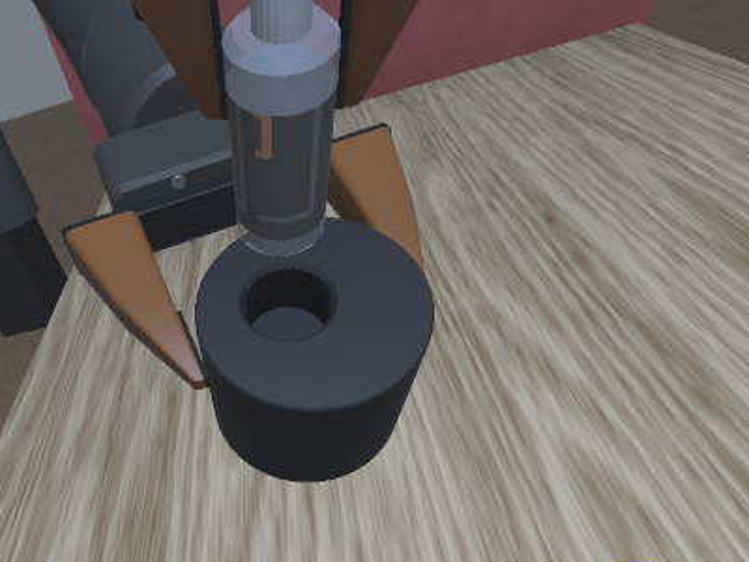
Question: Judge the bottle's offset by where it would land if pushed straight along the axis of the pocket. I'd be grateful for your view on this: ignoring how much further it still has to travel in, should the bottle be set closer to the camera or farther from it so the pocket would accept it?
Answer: closer
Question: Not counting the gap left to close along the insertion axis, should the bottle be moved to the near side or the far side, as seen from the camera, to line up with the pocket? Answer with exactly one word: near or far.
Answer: near
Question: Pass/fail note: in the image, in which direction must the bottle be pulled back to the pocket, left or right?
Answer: Right
